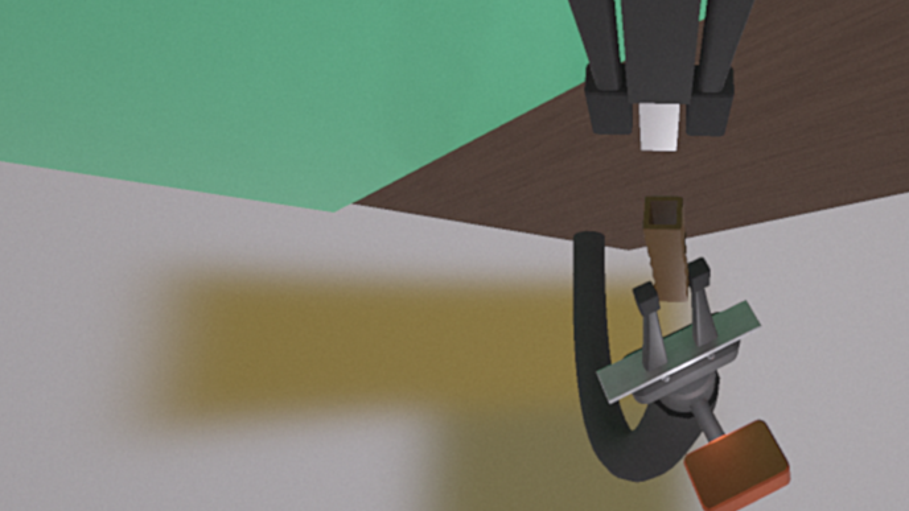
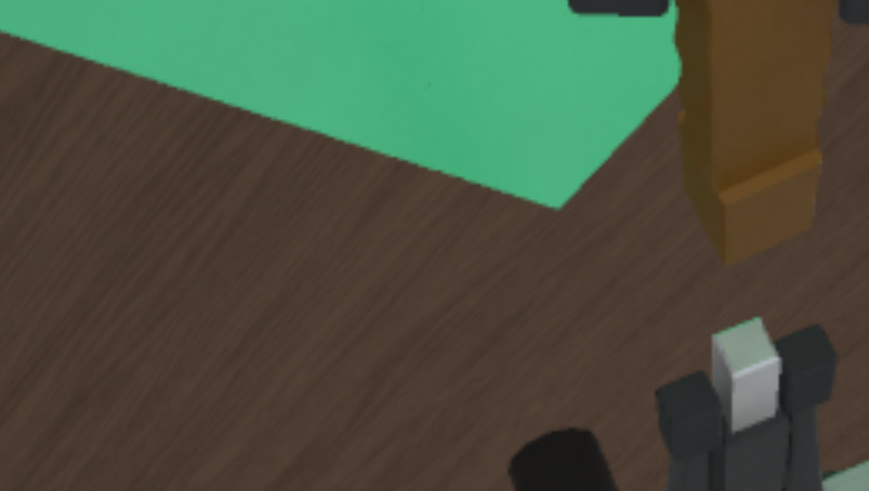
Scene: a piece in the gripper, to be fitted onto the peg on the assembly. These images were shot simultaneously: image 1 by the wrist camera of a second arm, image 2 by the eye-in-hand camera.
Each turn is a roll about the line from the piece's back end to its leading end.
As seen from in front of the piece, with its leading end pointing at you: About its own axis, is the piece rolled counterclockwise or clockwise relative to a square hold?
clockwise
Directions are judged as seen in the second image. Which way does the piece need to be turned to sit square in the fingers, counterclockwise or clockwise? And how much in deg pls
clockwise, 28°
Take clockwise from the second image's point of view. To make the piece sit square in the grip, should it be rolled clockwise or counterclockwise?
clockwise
